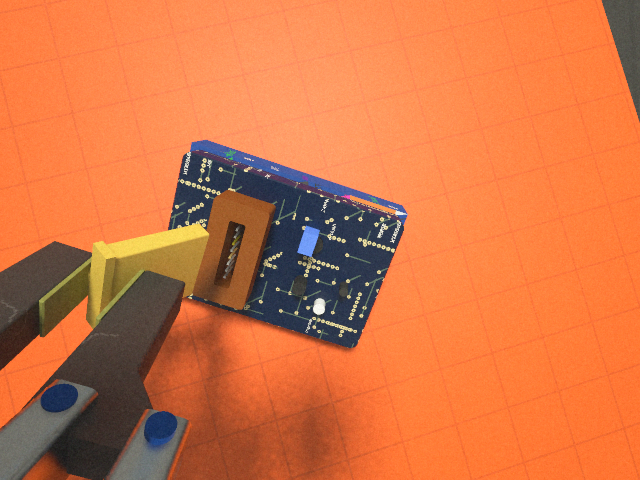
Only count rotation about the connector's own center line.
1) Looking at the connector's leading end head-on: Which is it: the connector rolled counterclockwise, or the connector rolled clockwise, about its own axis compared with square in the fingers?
Counterclockwise
